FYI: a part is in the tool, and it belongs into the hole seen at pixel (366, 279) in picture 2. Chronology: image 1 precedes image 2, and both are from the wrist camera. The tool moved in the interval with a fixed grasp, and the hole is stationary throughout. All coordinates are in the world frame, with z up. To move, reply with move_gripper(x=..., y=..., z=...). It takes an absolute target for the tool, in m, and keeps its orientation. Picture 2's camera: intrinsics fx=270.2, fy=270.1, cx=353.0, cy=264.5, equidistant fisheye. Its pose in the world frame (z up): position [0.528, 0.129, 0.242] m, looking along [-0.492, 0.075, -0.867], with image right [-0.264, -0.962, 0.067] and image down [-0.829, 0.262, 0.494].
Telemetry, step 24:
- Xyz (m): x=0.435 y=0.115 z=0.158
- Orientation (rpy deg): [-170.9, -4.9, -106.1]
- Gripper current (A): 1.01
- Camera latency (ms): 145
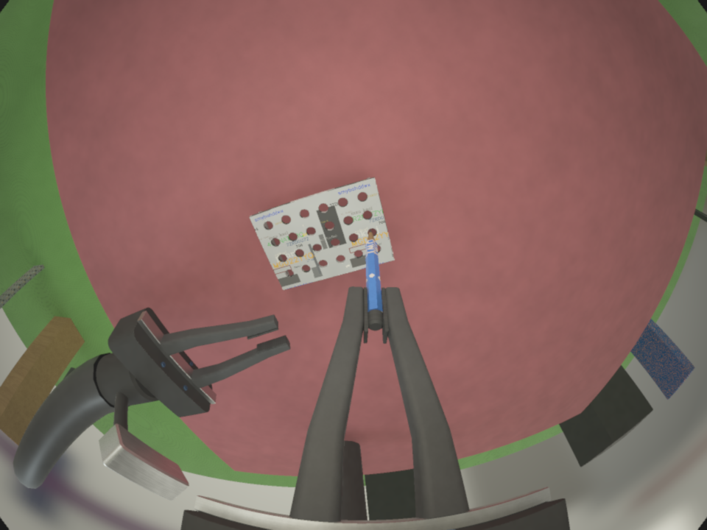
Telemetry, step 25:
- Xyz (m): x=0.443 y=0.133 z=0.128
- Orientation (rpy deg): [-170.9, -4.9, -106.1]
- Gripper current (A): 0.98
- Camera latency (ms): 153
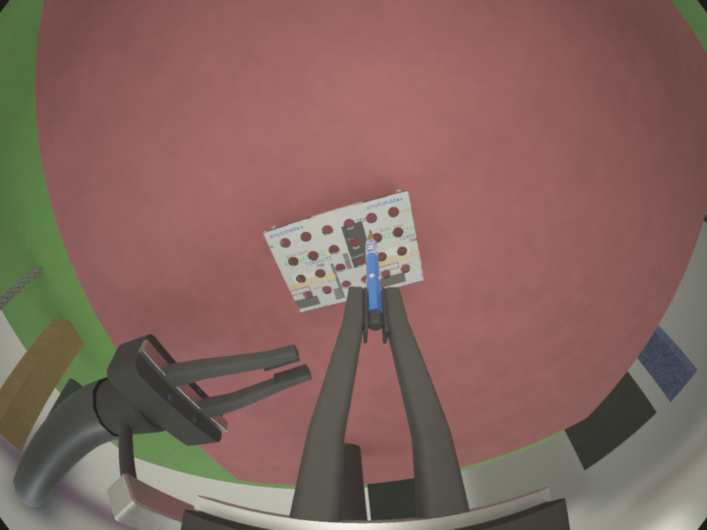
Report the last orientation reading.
[-170.9, -4.9, -106.1]
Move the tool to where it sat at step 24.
move_gripper(x=0.435, y=0.115, z=0.158)
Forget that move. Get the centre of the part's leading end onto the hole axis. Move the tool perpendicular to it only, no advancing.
move_gripper(x=0.400, y=0.146, z=0.128)
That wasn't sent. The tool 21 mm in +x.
move_gripper(x=0.464, y=0.133, z=0.128)
